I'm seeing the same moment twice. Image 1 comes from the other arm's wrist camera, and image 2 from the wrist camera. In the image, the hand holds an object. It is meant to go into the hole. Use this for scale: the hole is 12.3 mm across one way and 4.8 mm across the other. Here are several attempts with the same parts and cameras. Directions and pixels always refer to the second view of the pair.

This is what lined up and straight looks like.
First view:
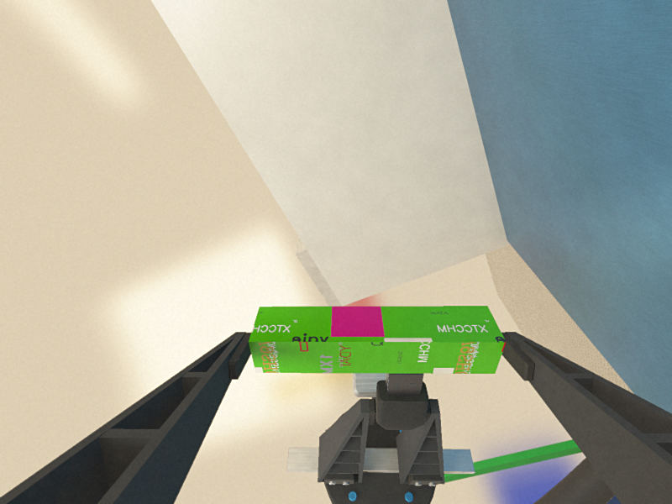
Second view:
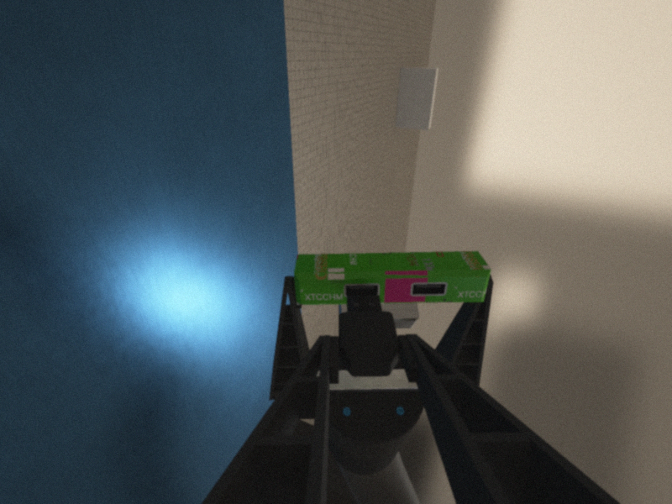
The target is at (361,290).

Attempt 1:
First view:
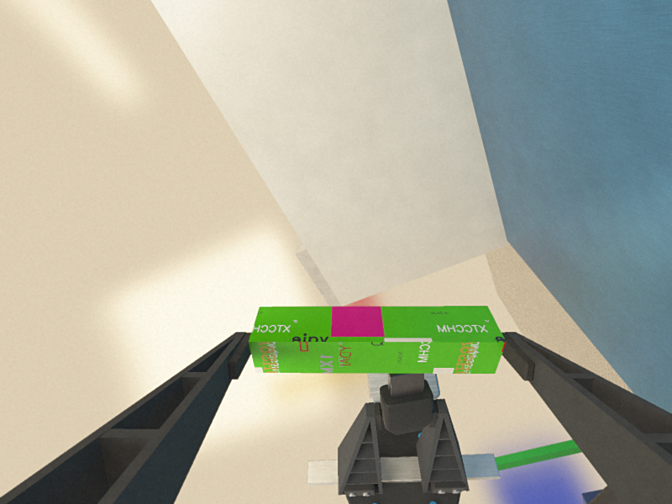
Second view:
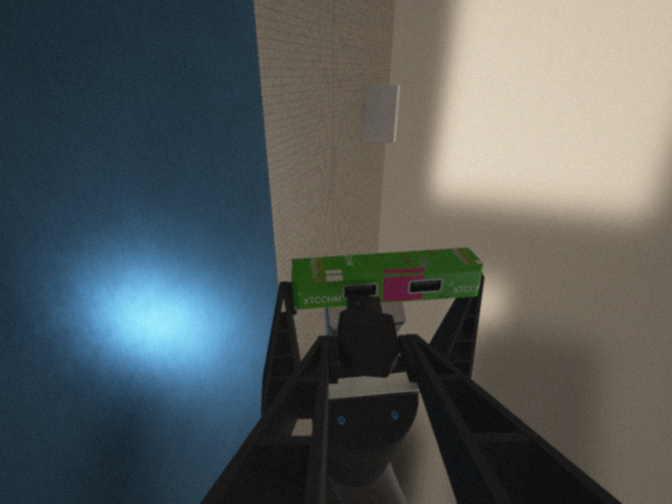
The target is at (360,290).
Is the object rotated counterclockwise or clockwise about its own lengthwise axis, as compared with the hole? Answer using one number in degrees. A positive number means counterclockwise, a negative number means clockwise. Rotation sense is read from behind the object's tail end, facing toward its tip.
-8.5
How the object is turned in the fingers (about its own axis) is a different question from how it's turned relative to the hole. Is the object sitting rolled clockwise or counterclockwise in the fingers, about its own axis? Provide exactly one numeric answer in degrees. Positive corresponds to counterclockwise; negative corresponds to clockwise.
-8.5
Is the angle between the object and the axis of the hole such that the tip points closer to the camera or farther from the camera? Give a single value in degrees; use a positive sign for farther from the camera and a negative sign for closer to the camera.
-0.8

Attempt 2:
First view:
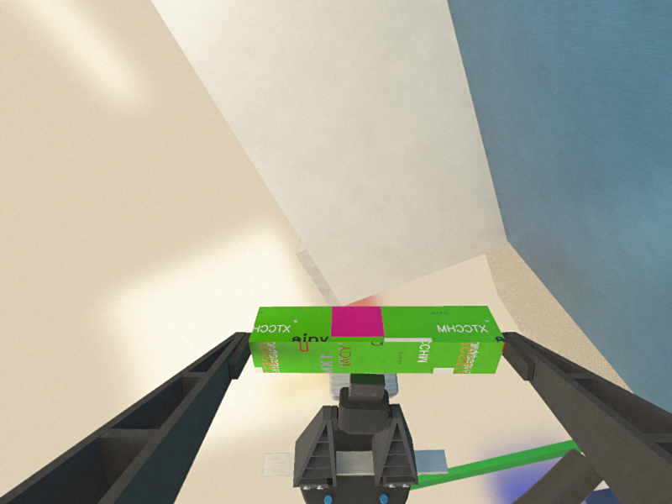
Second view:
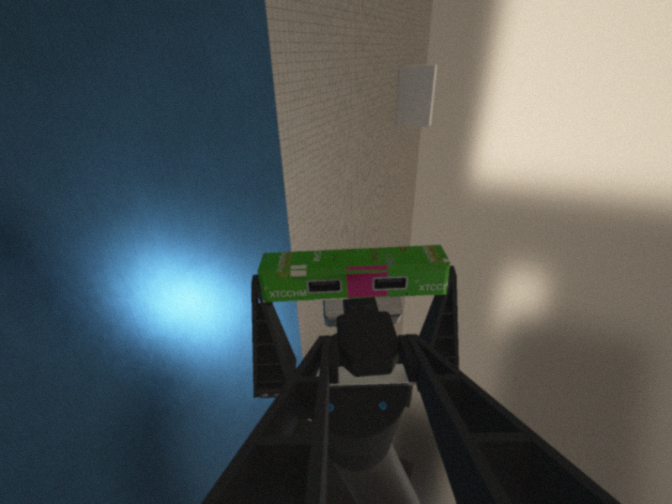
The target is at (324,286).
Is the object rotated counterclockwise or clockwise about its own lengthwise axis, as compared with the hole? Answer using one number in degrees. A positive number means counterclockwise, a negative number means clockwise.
-0.3
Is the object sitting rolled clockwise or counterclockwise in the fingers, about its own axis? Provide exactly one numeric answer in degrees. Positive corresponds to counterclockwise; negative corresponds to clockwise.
+1.6
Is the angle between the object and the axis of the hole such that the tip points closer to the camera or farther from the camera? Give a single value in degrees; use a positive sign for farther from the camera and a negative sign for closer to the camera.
+3.1
